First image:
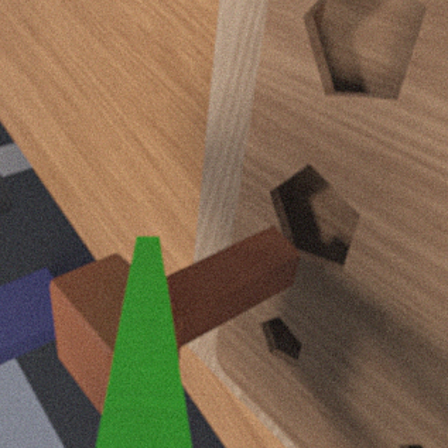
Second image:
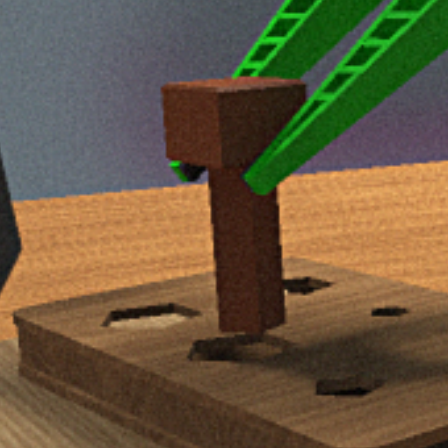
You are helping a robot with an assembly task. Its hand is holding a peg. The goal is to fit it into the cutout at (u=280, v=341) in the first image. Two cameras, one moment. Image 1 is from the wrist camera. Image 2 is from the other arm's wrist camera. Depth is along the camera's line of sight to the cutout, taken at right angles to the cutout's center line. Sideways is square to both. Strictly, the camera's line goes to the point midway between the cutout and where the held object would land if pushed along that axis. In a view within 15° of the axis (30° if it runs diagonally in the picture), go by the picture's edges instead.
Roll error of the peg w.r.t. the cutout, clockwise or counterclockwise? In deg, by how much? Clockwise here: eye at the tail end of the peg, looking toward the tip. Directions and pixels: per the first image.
1° counterclockwise
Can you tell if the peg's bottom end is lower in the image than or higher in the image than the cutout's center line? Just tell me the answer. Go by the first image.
Higher
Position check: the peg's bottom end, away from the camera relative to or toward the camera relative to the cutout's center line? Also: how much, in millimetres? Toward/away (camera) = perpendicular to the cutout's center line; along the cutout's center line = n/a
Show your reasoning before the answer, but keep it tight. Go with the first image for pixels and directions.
The first image: tip at (276, 255), cutout at (280, 341)
The second image: tip at (250, 325), cutout at (348, 385)
Let g be the gap along the axis, d the offset away from the first image's camera, and s the offset downward in the first image
s ≈ -22.0 mm
In the first image it looks -11.9 mm out along the axis: 0.82 g + 0.57 d + 0.04 s = -11.9
In the second image it looks 16.8 mm out along the axis: 0.95 g - 0.3 d + 0.02 s = 16.8
Solving: g = 8.3 mm, d = -31.2 mm
Final answer: 31.2 mm toward
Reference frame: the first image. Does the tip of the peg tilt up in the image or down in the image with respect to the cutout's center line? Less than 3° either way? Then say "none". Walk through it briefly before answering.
Tip at (276, 255)
50 mm back along its center line: (123, 333)
If it were straight, that would be at (123, 333)
The difference has a component of 0.0 px up in the image
At about 4.34 px/mm, that's 0.0 / 4.34 = 0.0 mm
Its tail end leans asin(0.0 / 50) = 0° that way
Final answer: none
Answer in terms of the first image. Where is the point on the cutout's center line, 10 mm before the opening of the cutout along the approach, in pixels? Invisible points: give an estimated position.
(257, 355)
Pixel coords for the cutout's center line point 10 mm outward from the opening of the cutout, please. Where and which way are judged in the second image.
(346, 345)
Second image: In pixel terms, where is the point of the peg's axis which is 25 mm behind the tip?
(243, 229)
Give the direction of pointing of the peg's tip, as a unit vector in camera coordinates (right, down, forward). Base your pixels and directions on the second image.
[0.03, 0.98, 0.21]
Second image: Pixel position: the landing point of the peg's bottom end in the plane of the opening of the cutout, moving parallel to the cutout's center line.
(252, 356)
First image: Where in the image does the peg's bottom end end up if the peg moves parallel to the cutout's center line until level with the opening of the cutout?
(297, 244)
